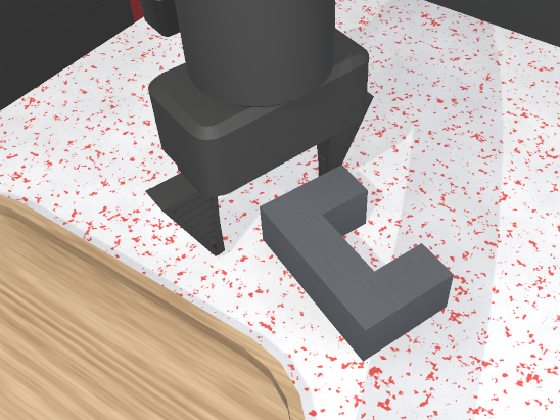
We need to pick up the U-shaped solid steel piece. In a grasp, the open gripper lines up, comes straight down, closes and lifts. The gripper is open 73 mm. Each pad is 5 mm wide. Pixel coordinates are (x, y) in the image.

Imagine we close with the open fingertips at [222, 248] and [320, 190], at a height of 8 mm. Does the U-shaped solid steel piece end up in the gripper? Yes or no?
No
